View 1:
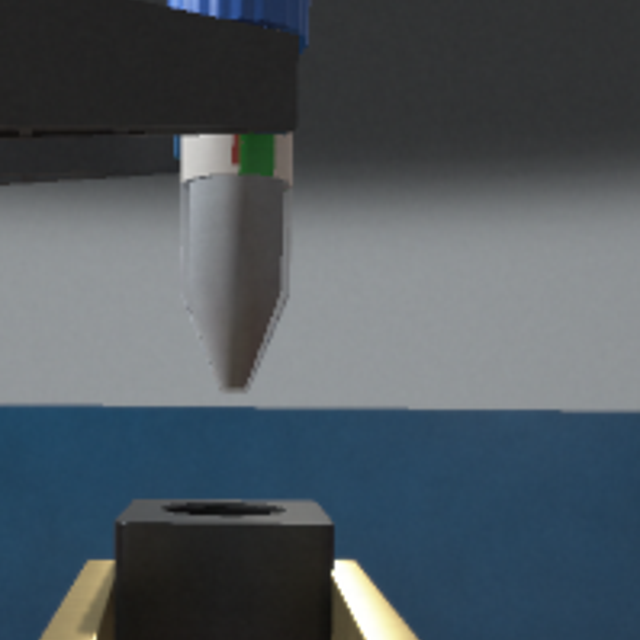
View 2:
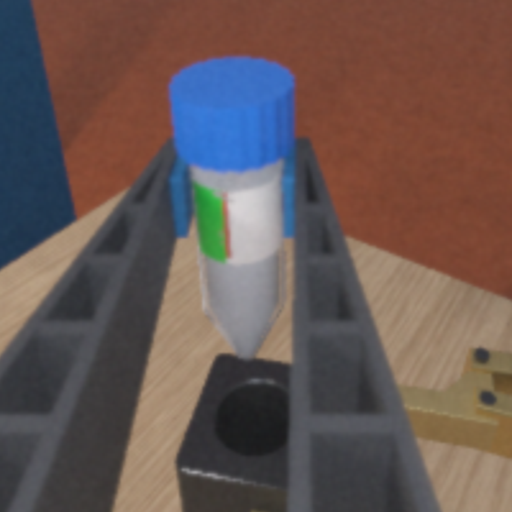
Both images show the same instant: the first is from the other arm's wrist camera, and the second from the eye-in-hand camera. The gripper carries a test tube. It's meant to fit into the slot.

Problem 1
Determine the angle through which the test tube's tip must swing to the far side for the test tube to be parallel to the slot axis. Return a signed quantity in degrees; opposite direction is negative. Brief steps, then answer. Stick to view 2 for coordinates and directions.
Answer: Tip at (247, 352)
50 mm back along its center line: (237, 172)
If it were straight, that would be at (237, 172)
The difference has a component of 0.0 px to the near side
At about 2.74 px/mm, that's 0.0 / 2.74 = 0.0 mm
Its tail end leans asin(0.0 / 50) = 0° that way
=> 0
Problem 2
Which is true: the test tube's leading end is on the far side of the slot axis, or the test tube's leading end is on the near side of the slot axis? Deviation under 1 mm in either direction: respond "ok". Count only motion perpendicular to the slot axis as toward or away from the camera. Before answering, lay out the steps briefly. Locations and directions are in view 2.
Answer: View 2: tip at (247, 352), slot at (256, 415)
View 1: tip at (233, 393), slot at (223, 508)
Let g be the gap along the axis, d the offset away from view 2's camera, and s the offset to the right in view 2
s ≈ -1.6 mm
In view 2 it looks 13.5 mm out along the axis: 0.6 g + 0.8 d + 0.01 s = 13.5
In view 1 it looks 19.8 mm out along the axis: 0.99 g + 0.03 d - 0.1 s = 19.8
Solving: g = 19.8 mm, d = 2.1 mm
=> far side
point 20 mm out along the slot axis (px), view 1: (224, 391)
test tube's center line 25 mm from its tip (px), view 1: (235, 244)
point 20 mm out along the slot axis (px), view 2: (254, 357)
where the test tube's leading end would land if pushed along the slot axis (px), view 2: (250, 408)
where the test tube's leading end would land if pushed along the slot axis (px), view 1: (231, 507)
